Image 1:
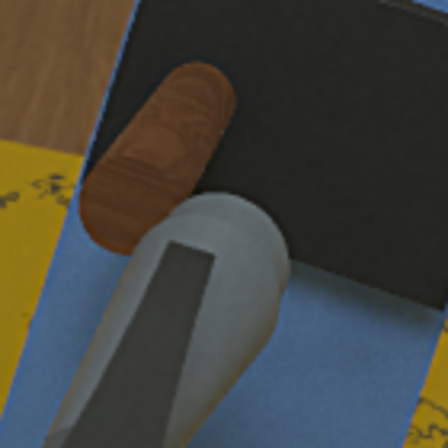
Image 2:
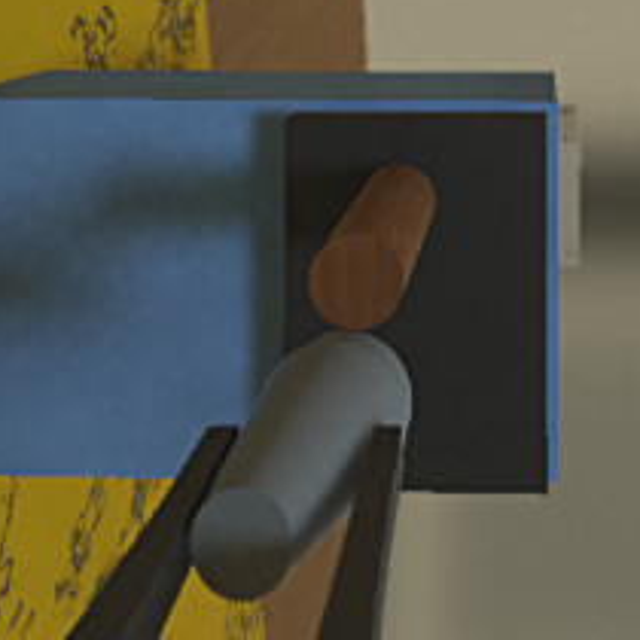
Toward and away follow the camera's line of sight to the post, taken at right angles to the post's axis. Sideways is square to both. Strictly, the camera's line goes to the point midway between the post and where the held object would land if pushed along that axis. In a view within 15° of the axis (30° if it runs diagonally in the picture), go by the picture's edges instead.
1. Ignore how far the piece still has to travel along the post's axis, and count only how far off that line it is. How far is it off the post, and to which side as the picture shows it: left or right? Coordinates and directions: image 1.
17 mm to the right
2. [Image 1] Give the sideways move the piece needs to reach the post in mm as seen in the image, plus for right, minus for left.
-17 mm
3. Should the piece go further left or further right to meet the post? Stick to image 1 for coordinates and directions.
left
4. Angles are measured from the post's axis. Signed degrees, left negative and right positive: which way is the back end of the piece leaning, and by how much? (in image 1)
-6°
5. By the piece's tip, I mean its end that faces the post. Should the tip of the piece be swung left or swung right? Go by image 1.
It should be swung left.
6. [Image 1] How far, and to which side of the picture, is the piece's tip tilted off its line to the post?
6° to the right
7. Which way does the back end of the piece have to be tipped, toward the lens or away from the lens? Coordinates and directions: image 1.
Toward the lens
